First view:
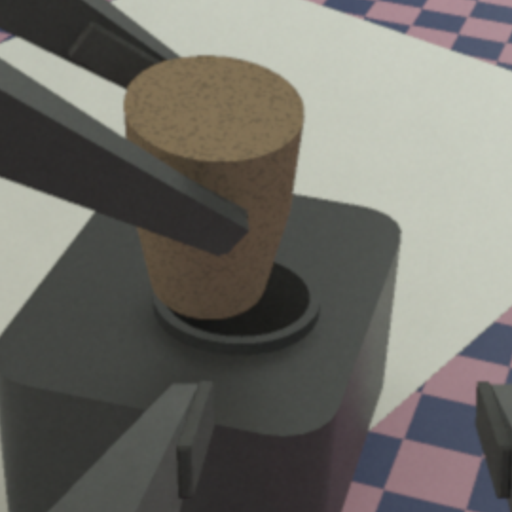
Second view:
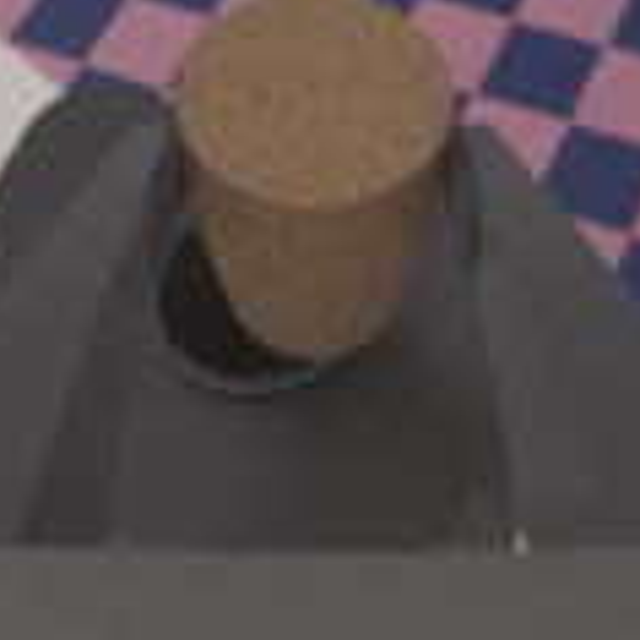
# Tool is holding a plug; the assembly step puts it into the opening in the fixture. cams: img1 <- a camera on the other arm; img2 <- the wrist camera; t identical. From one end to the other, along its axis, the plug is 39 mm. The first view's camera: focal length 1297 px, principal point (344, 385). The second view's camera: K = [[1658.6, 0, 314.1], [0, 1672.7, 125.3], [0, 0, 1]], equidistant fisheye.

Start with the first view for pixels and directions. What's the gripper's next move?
Swing the plug's back end 9° away from the camera, pivoting on its lower end. Move the plug 5.7 mm right and 9.8 mm away from the camera. Then slide it straight in.
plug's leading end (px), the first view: (208, 279)
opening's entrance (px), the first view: (237, 294)
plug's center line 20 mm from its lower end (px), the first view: (211, 196)
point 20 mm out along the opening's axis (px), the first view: (240, 207)
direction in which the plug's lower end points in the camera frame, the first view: [-0.10, 0.68, 0.72]
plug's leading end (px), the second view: (314, 284)
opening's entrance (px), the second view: (260, 284)
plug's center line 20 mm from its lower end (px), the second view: (314, 193)
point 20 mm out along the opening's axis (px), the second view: (231, 200)
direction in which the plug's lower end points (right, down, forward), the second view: [0.00, 0.61, 0.79]
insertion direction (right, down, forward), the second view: [0.16, 0.60, 0.78]
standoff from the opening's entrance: 9.8 mm
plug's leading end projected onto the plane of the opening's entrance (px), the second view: (326, 323)
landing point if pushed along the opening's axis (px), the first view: (207, 321)
